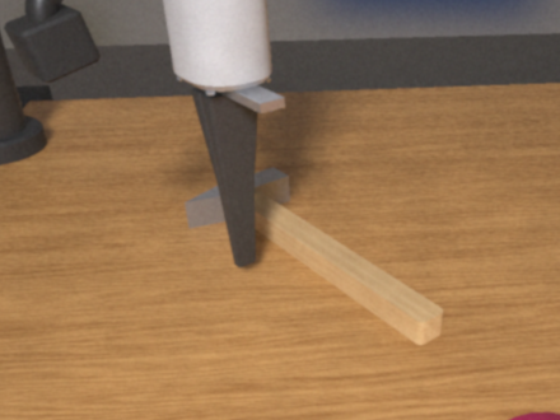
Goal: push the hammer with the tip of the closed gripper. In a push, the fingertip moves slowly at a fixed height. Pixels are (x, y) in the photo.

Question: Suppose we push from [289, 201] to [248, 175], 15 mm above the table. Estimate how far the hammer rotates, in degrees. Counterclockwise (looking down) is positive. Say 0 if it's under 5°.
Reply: 34
